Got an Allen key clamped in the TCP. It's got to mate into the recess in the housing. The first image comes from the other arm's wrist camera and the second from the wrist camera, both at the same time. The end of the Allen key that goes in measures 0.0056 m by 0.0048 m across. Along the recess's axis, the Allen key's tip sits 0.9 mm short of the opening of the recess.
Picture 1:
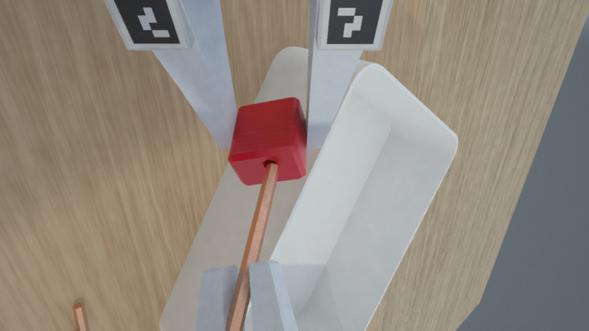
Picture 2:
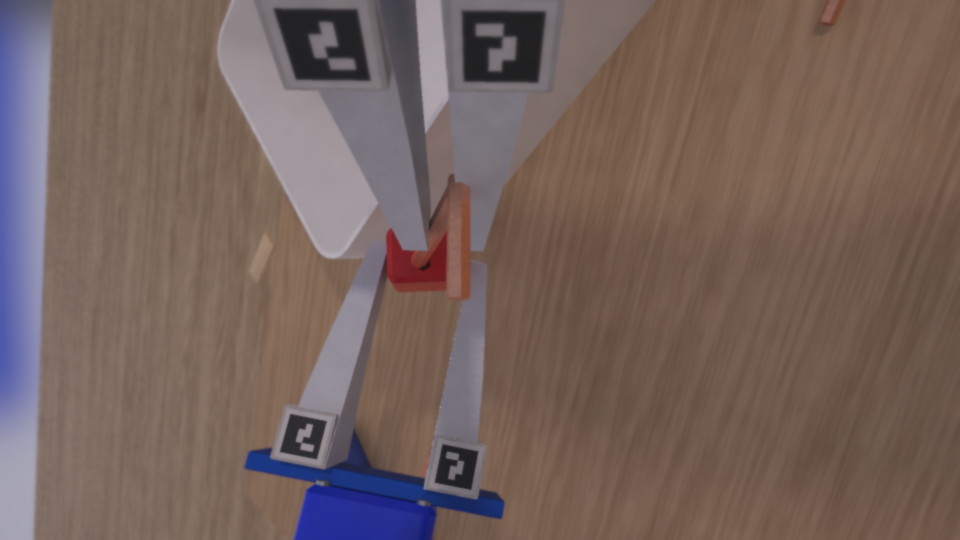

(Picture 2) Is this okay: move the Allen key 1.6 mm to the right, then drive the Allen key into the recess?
No. Swing the Allen key's rear end 9° to the left and 4° toward the bottom of the picture, pivoting on its leading end. Roll it 4° anticlockwise, as seen from its rear end. Then make that move, and slide it straight in.
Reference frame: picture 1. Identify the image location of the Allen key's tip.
[273, 166]
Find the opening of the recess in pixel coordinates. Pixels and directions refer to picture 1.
[269, 164]
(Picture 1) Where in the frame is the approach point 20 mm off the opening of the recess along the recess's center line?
[265, 205]
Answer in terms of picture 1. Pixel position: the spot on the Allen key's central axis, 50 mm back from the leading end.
[242, 293]
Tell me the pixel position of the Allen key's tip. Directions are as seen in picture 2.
[418, 261]
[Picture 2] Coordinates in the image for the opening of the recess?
[422, 262]
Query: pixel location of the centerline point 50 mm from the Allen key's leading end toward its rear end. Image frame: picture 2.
[442, 218]
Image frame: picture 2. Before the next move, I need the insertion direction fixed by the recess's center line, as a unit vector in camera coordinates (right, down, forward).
[-0.08, 0.14, 0.99]
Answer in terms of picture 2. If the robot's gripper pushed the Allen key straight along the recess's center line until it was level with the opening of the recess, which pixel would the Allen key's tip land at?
[418, 261]
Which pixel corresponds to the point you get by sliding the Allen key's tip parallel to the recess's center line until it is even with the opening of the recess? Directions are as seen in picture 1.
[273, 164]
